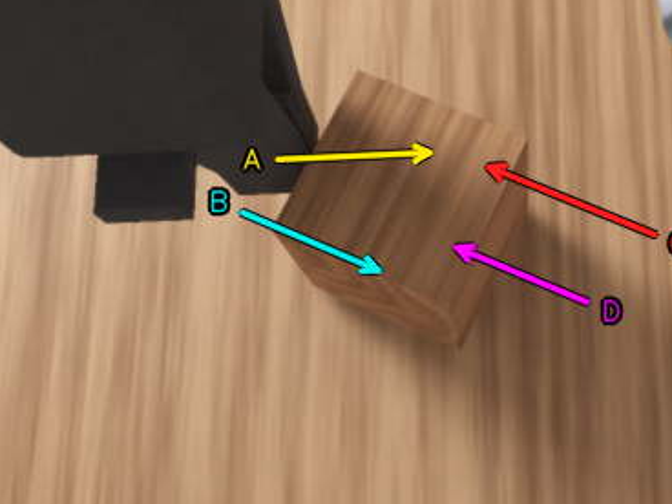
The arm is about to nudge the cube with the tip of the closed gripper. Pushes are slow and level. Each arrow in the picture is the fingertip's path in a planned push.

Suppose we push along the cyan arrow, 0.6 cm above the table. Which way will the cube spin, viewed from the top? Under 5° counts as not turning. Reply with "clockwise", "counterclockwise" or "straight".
counterclockwise
